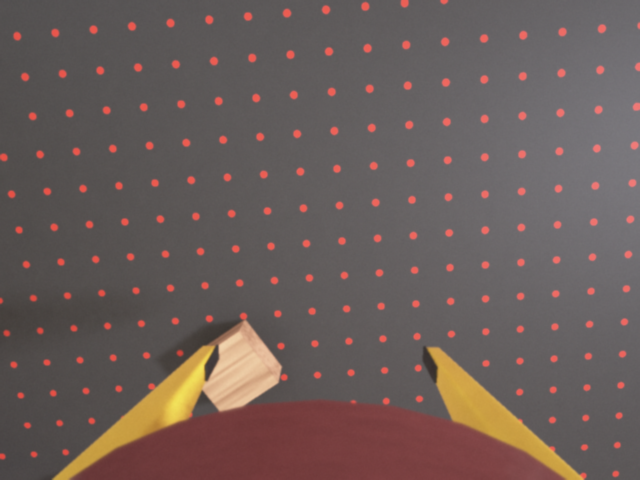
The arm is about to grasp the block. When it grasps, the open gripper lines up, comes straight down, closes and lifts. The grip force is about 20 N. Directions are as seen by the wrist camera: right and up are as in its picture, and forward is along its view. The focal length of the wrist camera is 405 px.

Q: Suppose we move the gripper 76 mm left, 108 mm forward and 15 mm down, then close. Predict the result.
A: It slips out as the fingers close.

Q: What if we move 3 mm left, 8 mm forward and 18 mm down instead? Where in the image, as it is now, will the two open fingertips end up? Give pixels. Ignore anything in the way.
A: (215, 394) and (408, 396)
